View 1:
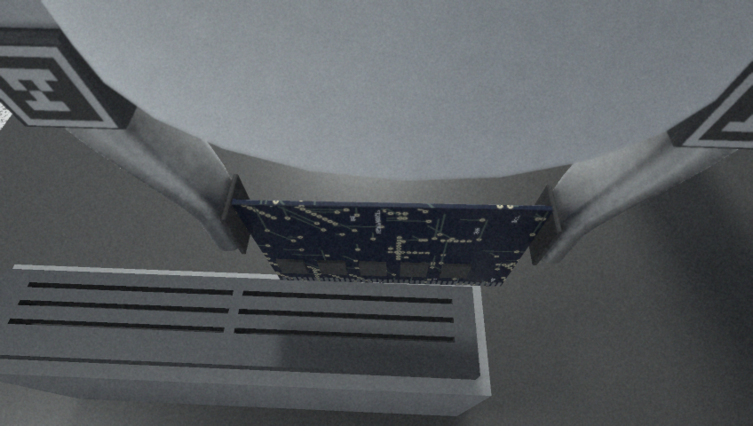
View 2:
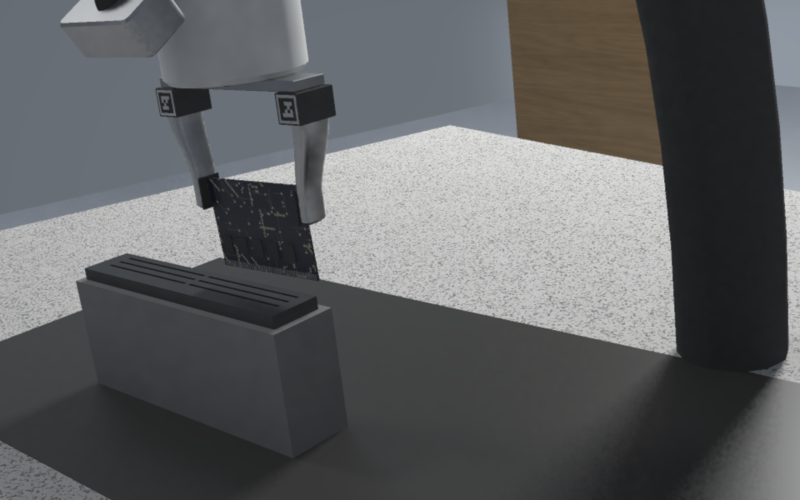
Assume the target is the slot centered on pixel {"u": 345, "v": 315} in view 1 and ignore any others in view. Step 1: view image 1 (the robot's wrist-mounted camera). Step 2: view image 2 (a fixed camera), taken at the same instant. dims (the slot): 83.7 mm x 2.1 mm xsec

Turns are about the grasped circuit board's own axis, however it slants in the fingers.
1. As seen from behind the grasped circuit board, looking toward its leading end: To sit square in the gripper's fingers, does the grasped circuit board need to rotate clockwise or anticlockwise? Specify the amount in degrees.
0°
